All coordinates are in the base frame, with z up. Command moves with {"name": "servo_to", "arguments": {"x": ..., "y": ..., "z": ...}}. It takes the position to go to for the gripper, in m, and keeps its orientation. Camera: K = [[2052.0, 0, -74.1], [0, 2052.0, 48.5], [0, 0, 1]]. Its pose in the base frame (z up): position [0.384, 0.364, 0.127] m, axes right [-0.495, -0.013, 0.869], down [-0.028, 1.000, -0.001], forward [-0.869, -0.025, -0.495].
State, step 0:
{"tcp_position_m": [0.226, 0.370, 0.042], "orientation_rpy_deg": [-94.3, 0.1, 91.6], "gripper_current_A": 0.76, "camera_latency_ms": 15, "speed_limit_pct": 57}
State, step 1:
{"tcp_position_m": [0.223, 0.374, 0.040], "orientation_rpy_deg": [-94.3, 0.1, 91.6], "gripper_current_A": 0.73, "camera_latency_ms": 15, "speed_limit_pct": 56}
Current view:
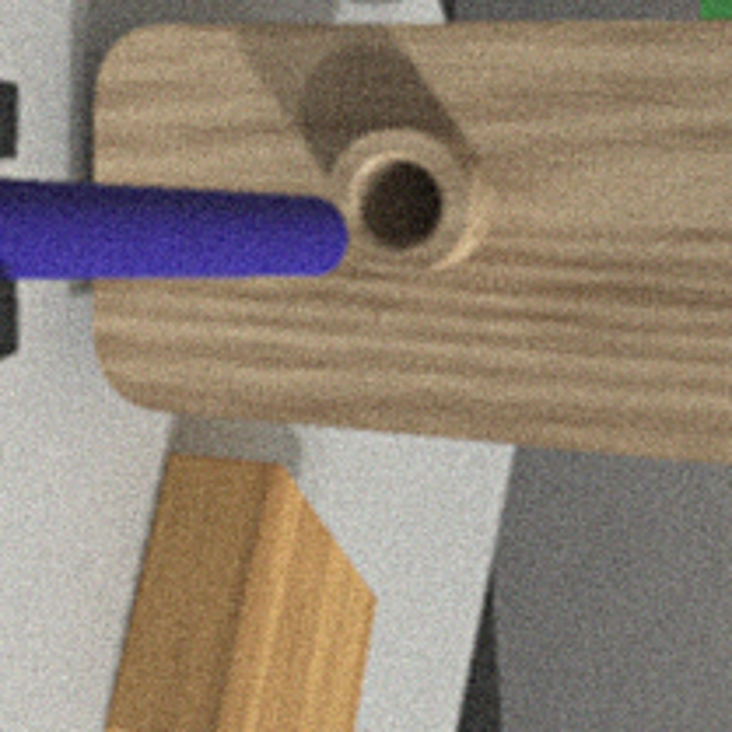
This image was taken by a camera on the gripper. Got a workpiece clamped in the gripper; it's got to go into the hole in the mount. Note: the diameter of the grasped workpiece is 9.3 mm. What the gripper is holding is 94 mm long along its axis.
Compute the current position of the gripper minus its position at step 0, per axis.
[-0.003, 0.004, -0.002]
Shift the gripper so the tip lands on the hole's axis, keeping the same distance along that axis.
{"name": "servo_to", "arguments": {"x": 0.223, "y": 0.371, "z": 0.043}}
